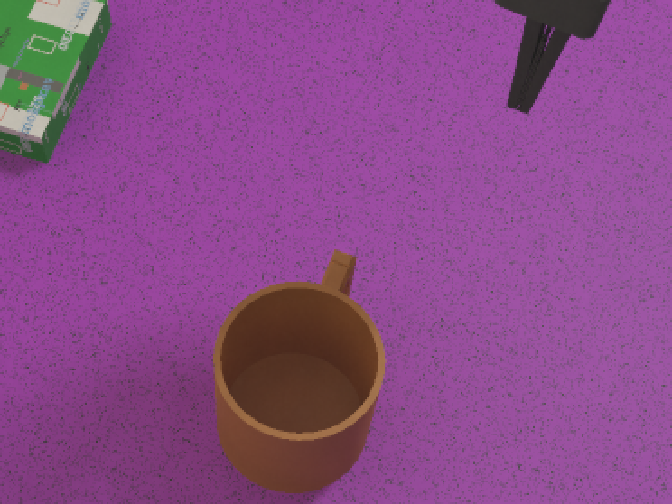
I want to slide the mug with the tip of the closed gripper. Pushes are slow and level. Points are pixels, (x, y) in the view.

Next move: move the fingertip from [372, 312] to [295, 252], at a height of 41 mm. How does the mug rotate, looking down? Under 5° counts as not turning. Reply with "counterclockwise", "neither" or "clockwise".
counterclockwise
